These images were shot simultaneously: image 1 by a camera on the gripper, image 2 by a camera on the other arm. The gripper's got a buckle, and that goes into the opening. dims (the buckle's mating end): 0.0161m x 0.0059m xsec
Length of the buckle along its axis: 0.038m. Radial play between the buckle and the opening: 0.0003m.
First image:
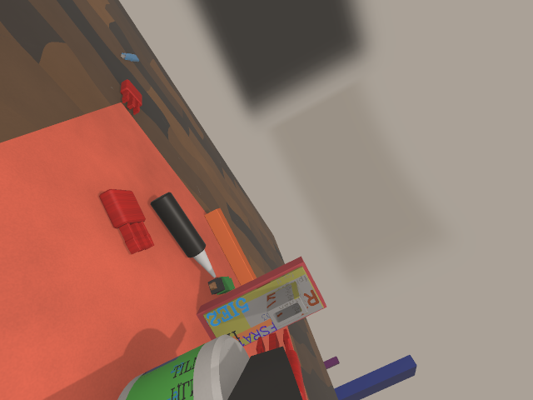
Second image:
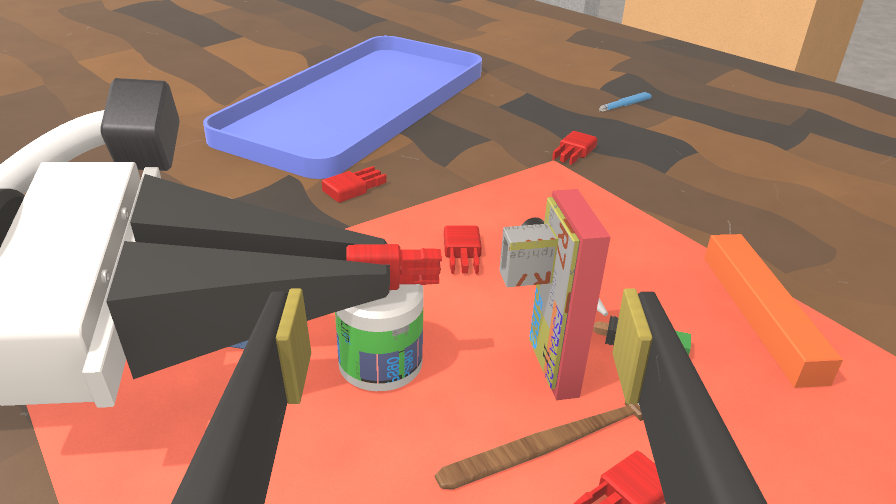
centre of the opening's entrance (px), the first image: x=287, y=312
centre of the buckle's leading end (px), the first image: x=274, y=338
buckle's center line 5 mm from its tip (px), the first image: x=274, y=345
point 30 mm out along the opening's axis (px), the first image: x=292, y=351
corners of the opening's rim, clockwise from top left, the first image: x=272, y=314, x=297, y=302, x=302, y=311, x=277, y=323
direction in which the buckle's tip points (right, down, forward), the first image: [0.01, -0.05, 1.00]
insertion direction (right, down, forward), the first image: [0.01, -0.12, 0.99]
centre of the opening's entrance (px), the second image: x=504, y=257
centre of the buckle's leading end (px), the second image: x=440, y=266
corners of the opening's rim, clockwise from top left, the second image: x=504, y=235, x=508, y=244, x=505, y=278, x=501, y=269
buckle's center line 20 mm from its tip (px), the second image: x=391, y=267
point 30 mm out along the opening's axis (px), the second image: x=431, y=263
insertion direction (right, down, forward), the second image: [0.98, -0.08, 0.18]
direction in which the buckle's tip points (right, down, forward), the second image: [0.99, -0.02, 0.14]
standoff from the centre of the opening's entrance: 25 mm
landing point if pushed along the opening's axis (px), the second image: x=499, y=261
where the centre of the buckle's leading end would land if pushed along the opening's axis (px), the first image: x=273, y=308
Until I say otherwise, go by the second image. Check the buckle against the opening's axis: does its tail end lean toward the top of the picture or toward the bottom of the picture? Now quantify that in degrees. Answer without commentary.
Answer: up, 3.6°
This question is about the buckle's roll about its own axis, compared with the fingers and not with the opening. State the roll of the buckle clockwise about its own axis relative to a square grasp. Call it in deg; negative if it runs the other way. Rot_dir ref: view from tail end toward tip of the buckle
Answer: 0.0
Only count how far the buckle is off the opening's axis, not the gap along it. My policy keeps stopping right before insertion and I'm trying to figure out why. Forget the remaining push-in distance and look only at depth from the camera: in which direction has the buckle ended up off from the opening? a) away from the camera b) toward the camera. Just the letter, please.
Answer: a
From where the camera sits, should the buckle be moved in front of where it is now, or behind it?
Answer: in front
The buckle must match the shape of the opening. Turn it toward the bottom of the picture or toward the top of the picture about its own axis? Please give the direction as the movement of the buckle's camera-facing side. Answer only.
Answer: up
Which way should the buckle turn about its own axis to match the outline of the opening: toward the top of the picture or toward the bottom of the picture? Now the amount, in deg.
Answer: up, 9.3°
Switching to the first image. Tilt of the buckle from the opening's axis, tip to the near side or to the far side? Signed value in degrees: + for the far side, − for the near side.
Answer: +4.2
